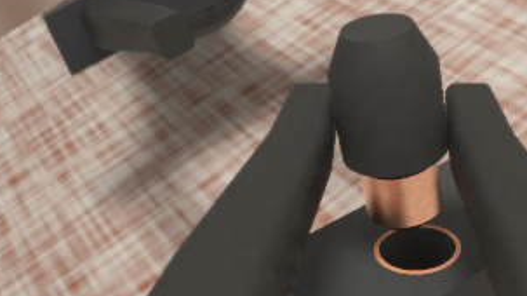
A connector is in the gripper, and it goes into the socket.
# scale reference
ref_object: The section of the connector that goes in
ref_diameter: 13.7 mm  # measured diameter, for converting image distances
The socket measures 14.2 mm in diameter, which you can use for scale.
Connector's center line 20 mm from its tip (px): (390, 118)
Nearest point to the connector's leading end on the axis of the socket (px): (415, 215)
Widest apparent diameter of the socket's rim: 77 px
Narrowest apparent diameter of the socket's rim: 44 px
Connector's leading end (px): (406, 215)
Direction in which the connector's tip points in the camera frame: [0.14, 0.93, 0.34]
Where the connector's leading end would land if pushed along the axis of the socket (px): (407, 248)
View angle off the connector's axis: 56°
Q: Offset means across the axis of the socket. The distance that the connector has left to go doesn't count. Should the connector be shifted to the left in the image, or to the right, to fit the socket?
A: It should be shifted to the right.
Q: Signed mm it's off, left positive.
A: 1.8 mm
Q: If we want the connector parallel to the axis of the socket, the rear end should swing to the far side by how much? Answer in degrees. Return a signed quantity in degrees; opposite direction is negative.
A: 1
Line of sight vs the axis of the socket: 55°
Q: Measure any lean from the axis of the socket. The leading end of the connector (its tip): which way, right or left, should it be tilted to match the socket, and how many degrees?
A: Left, 5°
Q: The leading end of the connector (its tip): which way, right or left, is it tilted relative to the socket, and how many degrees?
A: Right, 5°
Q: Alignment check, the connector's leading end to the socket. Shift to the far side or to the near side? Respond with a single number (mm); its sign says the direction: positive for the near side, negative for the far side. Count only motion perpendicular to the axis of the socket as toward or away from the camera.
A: 0.1
